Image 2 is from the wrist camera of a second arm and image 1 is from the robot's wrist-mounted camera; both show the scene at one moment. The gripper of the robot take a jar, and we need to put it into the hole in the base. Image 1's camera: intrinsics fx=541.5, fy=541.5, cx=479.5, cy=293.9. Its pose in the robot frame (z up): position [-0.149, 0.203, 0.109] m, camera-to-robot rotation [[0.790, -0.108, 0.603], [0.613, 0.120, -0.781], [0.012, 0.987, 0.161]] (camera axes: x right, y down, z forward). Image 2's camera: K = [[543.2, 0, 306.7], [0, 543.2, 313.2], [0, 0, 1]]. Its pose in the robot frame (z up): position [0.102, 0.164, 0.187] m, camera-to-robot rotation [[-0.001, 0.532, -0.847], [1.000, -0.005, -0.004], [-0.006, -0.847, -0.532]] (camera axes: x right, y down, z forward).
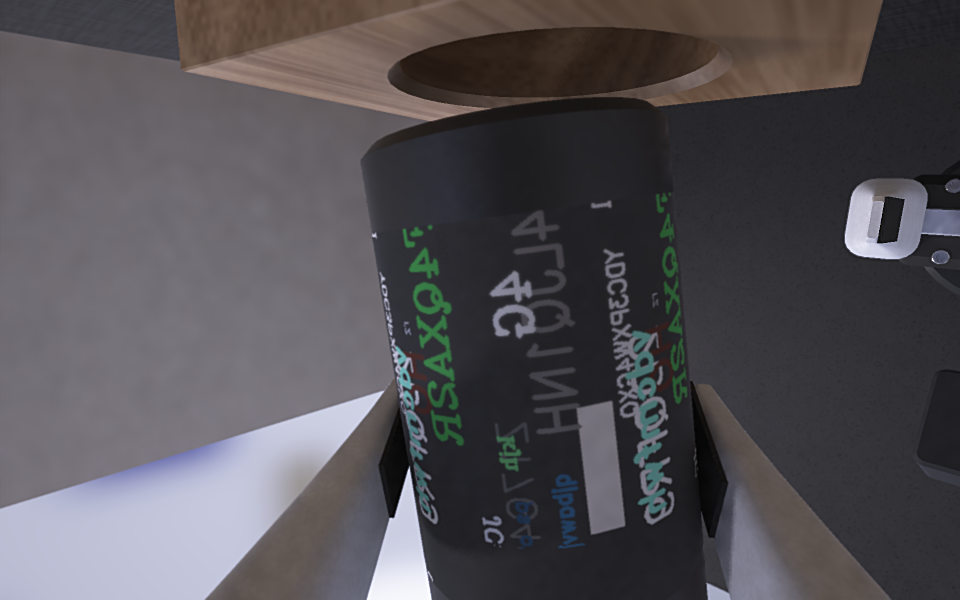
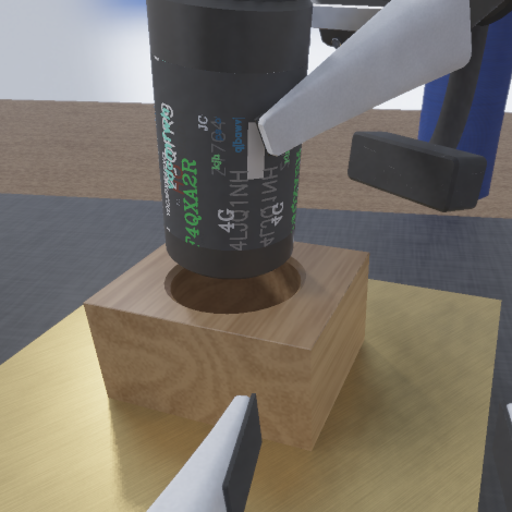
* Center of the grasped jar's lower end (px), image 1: (508, 132)
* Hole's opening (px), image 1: (552, 80)
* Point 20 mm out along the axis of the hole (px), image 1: (551, 203)
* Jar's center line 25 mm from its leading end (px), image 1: (527, 284)
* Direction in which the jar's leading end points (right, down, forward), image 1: [-0.13, -0.98, -0.14]
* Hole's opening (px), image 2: (235, 276)
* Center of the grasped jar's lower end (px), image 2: (230, 247)
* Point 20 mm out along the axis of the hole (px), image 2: (231, 228)
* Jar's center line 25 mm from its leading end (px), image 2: (230, 187)
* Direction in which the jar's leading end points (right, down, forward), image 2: [-0.09, 0.80, 0.60]
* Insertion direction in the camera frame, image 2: [0.01, 0.85, 0.53]
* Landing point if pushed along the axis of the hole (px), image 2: (232, 267)
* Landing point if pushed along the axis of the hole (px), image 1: (508, 76)

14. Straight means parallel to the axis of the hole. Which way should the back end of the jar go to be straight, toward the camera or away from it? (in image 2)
Away from the camera, by 6°.

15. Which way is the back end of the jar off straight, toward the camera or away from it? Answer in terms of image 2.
Toward the camera, by 6°.

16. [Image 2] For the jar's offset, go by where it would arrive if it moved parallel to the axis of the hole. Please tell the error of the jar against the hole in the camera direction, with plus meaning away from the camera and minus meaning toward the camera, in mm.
+7.9 mm

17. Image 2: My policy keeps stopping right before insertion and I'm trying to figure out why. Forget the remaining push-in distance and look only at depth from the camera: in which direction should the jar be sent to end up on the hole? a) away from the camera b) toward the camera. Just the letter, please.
b

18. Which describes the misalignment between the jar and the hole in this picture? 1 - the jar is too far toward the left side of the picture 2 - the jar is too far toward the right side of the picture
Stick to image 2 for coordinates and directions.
1

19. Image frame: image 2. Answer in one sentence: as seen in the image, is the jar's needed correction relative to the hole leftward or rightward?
Its needed correction is rightward.

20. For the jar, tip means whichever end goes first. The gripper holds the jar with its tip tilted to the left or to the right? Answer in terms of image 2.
The tip is tilted to the left.

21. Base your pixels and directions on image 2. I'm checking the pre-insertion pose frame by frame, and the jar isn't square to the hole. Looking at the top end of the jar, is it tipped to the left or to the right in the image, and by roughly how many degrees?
To the right, about 4°

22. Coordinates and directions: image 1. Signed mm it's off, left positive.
7.1 mm
